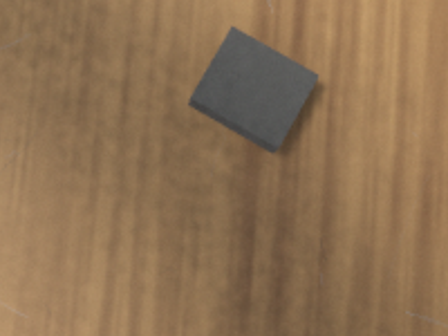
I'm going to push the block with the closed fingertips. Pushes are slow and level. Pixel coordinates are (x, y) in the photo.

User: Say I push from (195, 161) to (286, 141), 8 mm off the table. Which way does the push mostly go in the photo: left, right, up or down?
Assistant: right

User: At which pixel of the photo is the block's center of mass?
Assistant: (252, 90)

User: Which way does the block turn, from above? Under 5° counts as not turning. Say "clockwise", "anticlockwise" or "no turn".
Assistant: anticlockwise
